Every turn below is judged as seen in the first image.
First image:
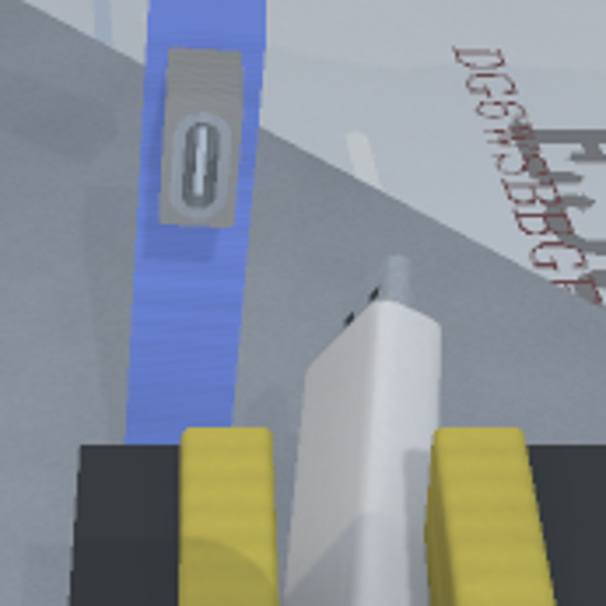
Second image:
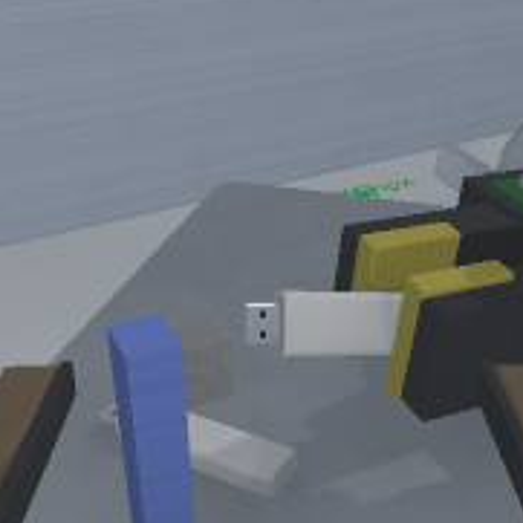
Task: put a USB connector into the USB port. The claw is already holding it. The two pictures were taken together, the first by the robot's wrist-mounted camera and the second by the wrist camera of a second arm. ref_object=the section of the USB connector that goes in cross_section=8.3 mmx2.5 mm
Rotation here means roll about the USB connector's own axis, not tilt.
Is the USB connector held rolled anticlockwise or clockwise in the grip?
Clockwise
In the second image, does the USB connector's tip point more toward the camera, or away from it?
Toward
